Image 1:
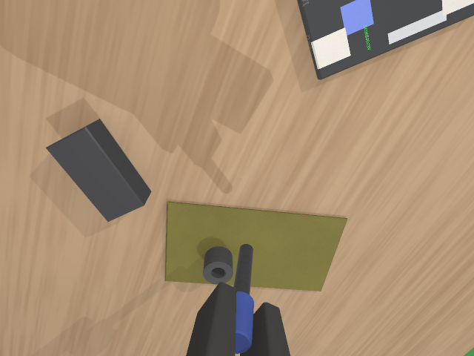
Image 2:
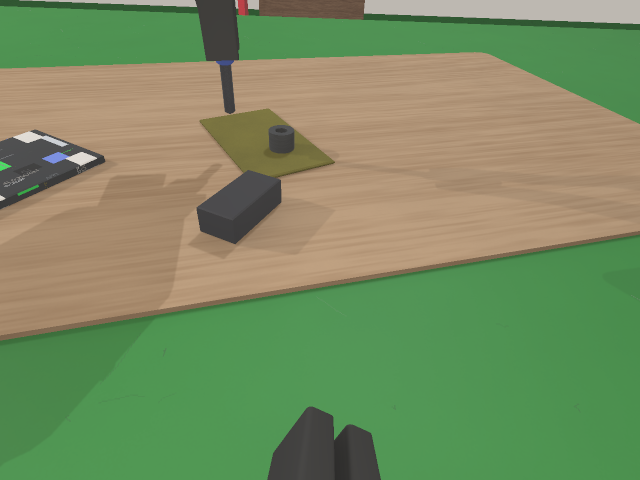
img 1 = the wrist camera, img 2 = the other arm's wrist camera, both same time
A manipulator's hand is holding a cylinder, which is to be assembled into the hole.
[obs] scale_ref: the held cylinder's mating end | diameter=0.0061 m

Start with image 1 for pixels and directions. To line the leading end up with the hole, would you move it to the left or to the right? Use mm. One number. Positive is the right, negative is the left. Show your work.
Leading end at (246, 248), hole at (218, 273)
Gap along the axis ≈ 12.5 mm
Pushed straight in, it lands at (244, 231)
Its miss has a component of 27.7 px to the right
Scale that way ≈ 2.0 px/mm
Offset = 27.7 / 2.0 = 13.8 mm
So: -13.8

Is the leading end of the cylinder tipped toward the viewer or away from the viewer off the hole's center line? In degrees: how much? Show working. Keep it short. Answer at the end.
If it were straight, the cylinder would be seen about 40° from end-on
It's seen about 36° from end-on
Its tail end leans 40 - 36 = 4° toward the viewer, so its leading end points away from the viewer
So: Away, 4°

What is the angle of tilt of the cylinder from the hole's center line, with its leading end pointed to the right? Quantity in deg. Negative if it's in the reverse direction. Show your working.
Leading end at (246, 248)
30 mm back along its center line: (240, 303)
If it were straight, that would be at (252, 308)
The difference has a component of 12.9 px to the left
At about 2.97 px/mm, that's 12.9 / 2.97 = 4.3 mm
Its tail end leans asin(4.3 / 30) = 8° that way, so its leading end points to the right
So: 8

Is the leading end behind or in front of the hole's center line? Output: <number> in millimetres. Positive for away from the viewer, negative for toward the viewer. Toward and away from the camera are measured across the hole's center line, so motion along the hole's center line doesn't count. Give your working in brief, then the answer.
Image 1: leading end at (246, 248), hole at (218, 273)
Image 2: leading end at (230, 111), hole at (281, 130)
Let g be the gap along the axis, d the offset away from image 1's camera, and s the offset to the right in image 1
s ≈ 13.9 mm
In image 1 it looks -10.3 mm out along the axis: 0.71 g + 0.71 d - 0.05 s = -10.3
In image 2 it looks -29.5 mm across the axis (right is positive): 0.83 d - 0.55 s = -29.5
Solving: g = 12.8 mm, d = -26.3 mm
So: -26.3
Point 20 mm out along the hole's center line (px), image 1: (217, 306)
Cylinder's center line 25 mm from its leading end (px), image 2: (225, 69)
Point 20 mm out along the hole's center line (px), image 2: (280, 97)
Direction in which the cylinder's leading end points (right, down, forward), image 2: [-0.07, 0.68, 0.73]
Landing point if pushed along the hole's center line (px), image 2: (232, 132)
